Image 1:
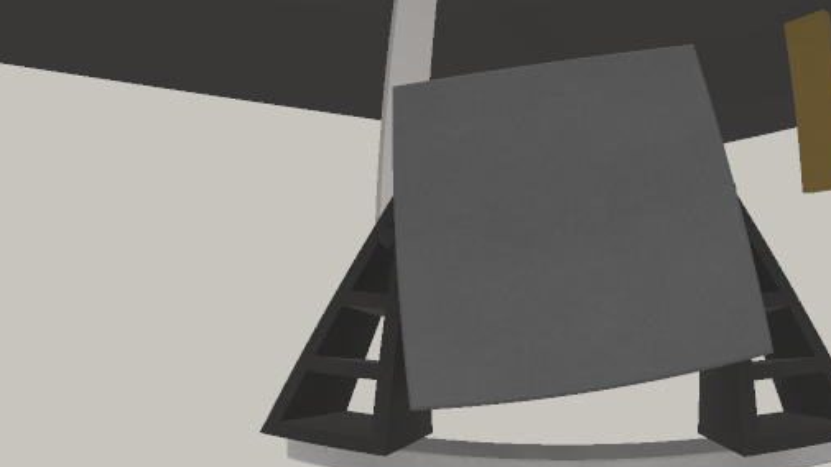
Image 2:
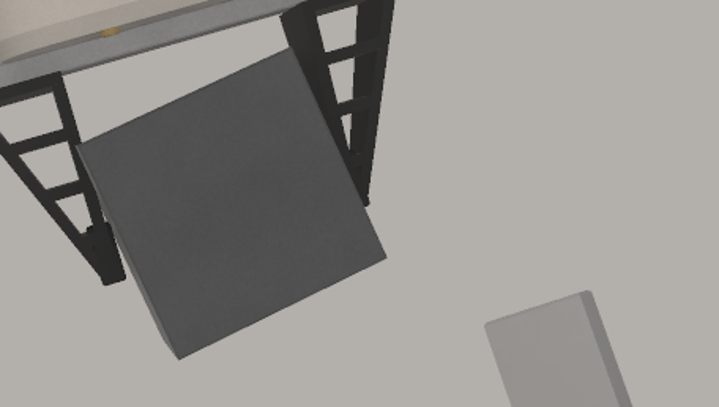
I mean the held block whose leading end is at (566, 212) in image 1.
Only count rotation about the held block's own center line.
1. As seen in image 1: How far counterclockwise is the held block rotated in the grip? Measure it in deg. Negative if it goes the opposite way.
8.6

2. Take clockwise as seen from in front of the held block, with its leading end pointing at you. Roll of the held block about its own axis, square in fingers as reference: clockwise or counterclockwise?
Counterclockwise

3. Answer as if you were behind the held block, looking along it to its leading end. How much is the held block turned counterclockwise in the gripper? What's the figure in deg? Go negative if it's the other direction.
-8.6
